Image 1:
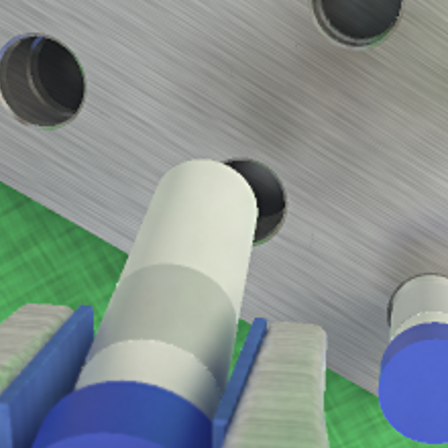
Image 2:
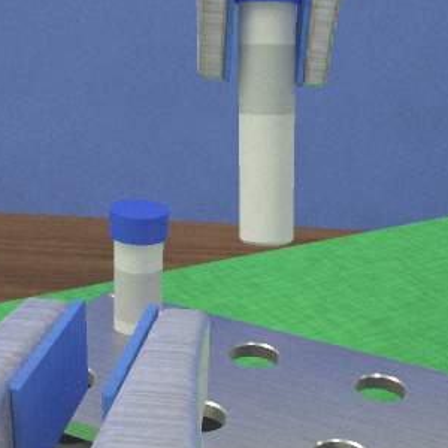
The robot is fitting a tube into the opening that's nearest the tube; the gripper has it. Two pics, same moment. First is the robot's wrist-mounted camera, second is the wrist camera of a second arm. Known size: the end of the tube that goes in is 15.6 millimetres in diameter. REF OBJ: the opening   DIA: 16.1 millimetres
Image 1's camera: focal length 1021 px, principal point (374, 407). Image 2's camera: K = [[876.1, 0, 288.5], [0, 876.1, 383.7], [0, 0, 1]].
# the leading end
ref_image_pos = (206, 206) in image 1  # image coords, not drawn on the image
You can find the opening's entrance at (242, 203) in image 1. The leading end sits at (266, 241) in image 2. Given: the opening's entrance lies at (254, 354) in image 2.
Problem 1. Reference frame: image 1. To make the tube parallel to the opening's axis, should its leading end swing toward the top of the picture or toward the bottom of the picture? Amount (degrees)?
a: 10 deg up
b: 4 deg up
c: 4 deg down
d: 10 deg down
d
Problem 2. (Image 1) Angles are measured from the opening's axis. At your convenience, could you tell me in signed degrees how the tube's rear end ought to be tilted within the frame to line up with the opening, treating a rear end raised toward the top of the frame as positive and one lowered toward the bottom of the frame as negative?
+10°
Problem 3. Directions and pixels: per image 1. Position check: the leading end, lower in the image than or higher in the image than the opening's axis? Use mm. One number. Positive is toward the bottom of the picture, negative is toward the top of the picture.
-8.8
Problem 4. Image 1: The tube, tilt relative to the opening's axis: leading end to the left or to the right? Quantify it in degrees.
Left, 3 deg
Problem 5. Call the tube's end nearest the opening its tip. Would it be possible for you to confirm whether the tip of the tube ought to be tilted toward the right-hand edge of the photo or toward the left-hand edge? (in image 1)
It ought to be tilted toward the right-hand edge.
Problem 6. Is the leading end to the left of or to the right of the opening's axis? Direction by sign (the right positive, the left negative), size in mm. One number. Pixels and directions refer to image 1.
1.3
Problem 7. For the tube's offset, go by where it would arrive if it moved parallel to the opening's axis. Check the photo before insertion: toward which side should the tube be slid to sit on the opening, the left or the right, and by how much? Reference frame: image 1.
The left, 1.3 mm
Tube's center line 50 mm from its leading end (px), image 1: (154, 384)
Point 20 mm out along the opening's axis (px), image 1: (225, 228)
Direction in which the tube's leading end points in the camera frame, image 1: [-0.02, -0.56, 0.83]
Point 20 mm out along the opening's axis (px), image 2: (259, 298)
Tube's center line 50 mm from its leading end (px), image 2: (266, 59)
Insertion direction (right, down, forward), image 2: [-0.10, 0.87, 0.49]
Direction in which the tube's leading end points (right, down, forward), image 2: [-0.01, 0.94, 0.34]
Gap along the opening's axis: 42.4 mm
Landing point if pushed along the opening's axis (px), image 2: (255, 367)
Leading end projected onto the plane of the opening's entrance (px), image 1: (247, 157)
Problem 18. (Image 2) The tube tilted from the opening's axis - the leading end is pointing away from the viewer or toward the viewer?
Toward
